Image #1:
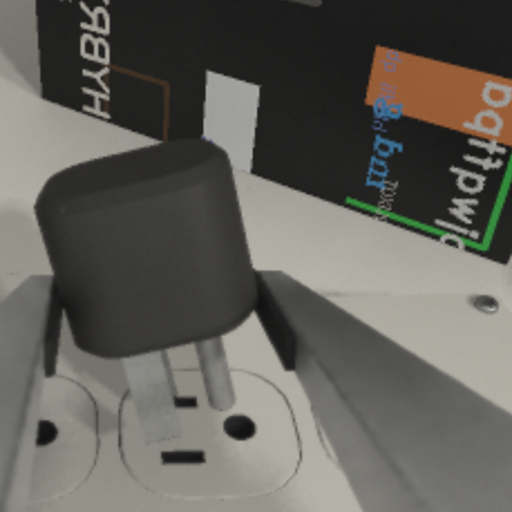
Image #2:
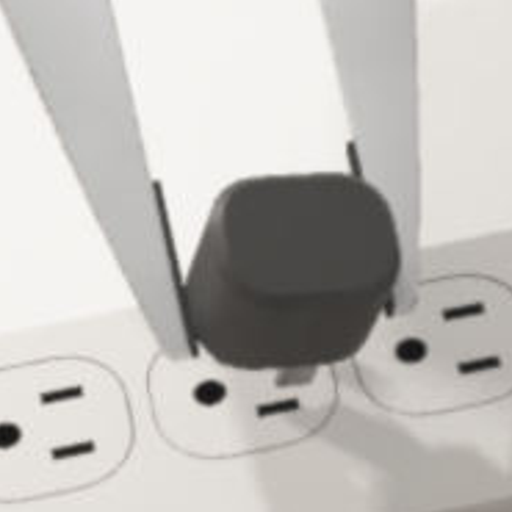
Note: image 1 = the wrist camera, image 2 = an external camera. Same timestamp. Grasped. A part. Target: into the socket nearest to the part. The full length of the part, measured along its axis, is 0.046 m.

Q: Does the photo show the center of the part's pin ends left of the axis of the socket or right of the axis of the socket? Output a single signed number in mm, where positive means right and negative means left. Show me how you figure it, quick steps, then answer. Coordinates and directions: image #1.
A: Bottom at x=190, y=411, socket at x=207, y=428
Gap along the axis ≈ 6.3 mm
Pushed straight in, it lands at x=189, y=435
Its miss has a component of 18.1 px left
Scale that way ≈ 5.52 px/mm
Offset = 18.1 / 5.52 = 3.3 mm
Final answer: -3.3
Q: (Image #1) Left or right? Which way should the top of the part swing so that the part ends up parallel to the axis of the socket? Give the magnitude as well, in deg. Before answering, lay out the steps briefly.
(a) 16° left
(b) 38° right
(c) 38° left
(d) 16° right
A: Bottom at x=190, y=411
30 mm back along its center line: x=151, y=258
If it were straight, that would be at x=200, y=280
The difference has a component of 52.6 px left
At about 6.28 px/mm, that's 52.6 / 6.28 = 8.4 mm
Its top leans asin(8.4 / 30) = 16° that way, so its bottom points right
Final answer: d
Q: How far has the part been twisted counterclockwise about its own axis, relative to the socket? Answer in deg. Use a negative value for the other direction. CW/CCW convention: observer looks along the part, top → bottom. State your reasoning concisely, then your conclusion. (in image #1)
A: Across its bottom, its midline runs from x=145, y=421 to x=236, y=401
Matched to the socket, that would run from x=145, y=421 to x=236, y=401
So it's rolled about 0°
Final answer: 0
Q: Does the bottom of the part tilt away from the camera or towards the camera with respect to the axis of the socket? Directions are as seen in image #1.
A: Towards
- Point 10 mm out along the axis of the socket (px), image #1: x=211, y=390
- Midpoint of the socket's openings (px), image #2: x=242, y=386
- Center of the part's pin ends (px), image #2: x=257, y=352
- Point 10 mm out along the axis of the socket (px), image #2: x=236, y=350
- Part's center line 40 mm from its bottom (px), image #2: x=301, y=251
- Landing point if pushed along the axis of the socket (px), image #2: x=260, y=375
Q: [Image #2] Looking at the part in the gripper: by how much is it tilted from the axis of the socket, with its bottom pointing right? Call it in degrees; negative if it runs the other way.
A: -14
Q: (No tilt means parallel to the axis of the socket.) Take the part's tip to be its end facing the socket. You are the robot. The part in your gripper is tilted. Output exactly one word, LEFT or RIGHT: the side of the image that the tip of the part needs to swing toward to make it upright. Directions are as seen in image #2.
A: RIGHT
